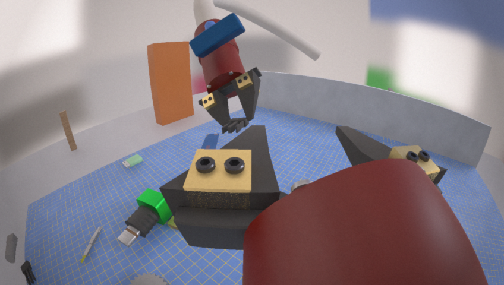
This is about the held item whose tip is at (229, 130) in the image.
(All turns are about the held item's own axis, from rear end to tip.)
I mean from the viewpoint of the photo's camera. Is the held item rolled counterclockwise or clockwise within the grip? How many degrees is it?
Clockwise, 22°
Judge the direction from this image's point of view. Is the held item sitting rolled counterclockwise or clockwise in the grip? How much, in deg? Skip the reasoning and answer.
Clockwise, 22°
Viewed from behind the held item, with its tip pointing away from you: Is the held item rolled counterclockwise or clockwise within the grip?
Counterclockwise
